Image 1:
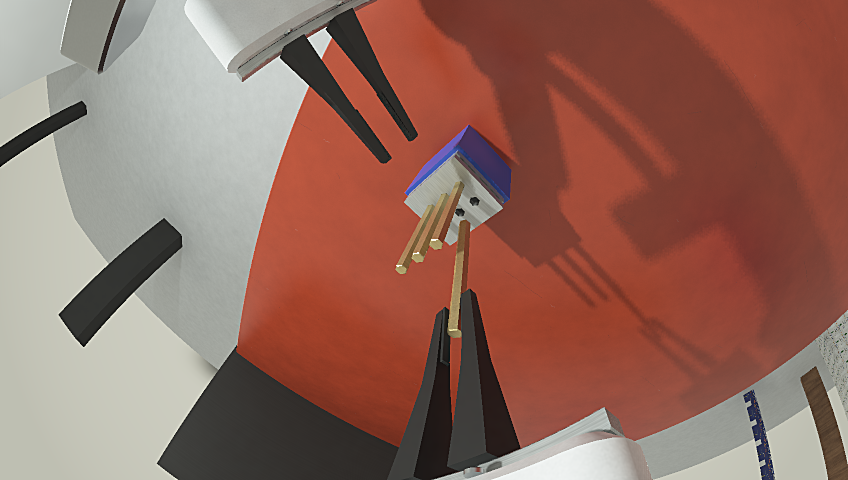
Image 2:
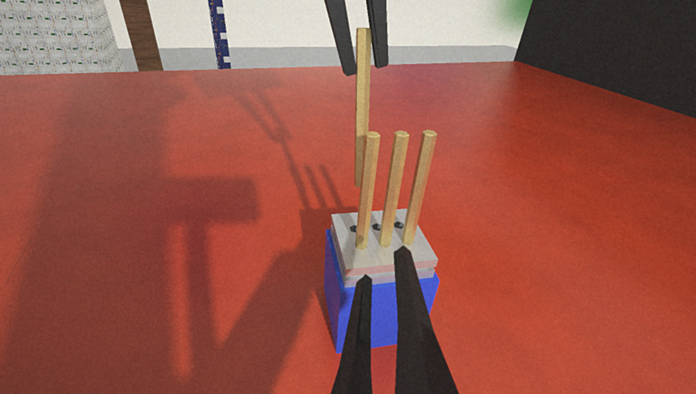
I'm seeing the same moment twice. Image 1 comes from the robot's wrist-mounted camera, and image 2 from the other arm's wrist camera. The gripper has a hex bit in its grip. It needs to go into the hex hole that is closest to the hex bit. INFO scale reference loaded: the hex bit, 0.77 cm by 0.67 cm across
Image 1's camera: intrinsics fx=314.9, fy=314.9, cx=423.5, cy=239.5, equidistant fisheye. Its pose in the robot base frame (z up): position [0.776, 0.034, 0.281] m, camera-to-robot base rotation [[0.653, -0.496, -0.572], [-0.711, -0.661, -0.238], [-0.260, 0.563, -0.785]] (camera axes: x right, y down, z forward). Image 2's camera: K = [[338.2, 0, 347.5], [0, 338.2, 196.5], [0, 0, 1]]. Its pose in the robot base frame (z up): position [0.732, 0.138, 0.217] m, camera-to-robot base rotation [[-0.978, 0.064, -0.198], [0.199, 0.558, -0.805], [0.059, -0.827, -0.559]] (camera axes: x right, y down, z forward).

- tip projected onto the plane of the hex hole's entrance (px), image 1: (472, 198)
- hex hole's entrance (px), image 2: (355, 228)

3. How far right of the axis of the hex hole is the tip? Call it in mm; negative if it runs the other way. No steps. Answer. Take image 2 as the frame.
0.6

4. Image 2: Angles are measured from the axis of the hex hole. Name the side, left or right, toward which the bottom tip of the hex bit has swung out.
right

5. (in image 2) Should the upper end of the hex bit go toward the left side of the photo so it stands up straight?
No
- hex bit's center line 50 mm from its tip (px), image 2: (362, 98)
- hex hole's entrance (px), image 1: (474, 201)
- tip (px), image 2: (360, 185)
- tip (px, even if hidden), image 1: (464, 223)

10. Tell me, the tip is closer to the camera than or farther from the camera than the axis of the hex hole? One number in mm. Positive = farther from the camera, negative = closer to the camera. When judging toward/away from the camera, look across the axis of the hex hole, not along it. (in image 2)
-2.7

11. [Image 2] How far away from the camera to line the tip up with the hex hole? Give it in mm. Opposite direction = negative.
2.7

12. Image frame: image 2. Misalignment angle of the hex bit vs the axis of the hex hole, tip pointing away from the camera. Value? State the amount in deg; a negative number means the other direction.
-6.8

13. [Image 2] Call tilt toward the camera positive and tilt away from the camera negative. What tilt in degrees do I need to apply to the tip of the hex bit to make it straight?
-6.8°
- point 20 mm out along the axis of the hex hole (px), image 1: (470, 215)
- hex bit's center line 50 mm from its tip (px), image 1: (460, 281)
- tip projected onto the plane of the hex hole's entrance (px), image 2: (355, 231)
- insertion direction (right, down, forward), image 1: [0.26, -0.56, 0.78]

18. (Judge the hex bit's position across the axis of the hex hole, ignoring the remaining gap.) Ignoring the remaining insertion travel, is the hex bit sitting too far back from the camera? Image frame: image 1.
No.

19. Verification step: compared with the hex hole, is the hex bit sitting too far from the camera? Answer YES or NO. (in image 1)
NO

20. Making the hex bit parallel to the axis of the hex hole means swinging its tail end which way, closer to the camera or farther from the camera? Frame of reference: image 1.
closer
